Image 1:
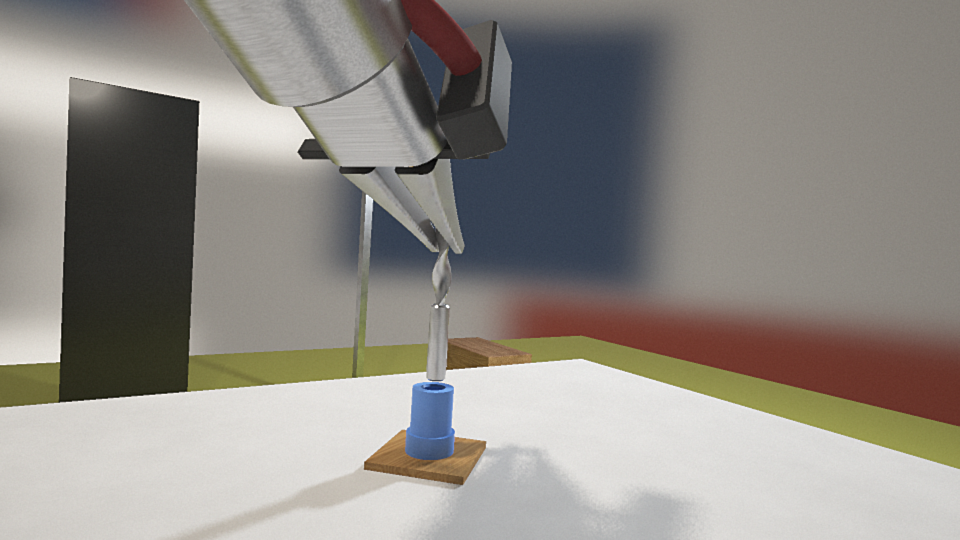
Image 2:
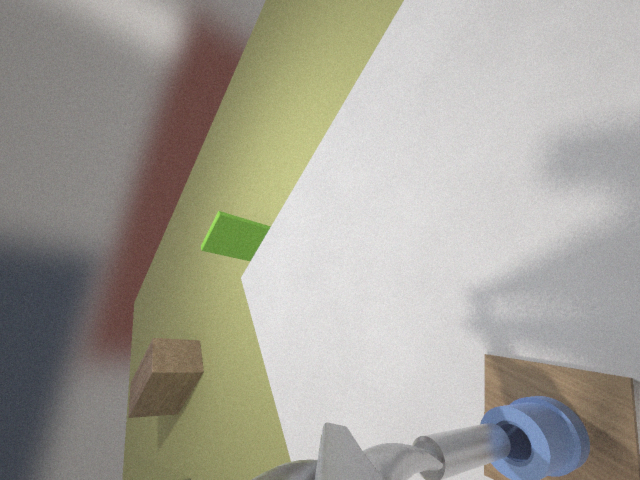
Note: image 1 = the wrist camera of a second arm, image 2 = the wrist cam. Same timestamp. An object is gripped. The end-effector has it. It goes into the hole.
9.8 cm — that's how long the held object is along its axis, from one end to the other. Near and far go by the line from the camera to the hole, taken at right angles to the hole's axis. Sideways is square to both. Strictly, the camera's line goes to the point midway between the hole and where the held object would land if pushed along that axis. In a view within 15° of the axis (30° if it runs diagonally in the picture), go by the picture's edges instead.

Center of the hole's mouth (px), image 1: (433, 387)
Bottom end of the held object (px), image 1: (435, 379)
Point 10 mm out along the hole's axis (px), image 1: (434, 369)
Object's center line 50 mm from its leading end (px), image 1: (440, 294)
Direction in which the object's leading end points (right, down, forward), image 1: [-0.06, 1.00, 0.04]
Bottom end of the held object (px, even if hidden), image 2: (495, 440)
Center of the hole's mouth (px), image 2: (511, 442)
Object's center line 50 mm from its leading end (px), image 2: (413, 462)
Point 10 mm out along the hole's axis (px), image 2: (499, 446)
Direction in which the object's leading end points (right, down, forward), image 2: [0.78, 0.24, 0.58]
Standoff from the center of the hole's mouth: 3.3 mm
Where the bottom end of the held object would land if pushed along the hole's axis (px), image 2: (499, 439)
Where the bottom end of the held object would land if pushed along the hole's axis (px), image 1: (435, 385)

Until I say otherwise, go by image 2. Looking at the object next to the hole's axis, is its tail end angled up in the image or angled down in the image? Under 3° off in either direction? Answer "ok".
ok

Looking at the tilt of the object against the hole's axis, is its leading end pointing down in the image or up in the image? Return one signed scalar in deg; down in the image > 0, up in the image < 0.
0.0

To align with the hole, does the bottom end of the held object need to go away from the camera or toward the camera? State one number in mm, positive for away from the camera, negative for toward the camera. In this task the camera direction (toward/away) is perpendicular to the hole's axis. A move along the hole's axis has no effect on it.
-3.9

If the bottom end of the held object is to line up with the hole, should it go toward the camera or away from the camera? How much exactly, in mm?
Toward, 3.9 mm

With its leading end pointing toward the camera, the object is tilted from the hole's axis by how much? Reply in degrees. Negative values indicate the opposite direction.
0.0
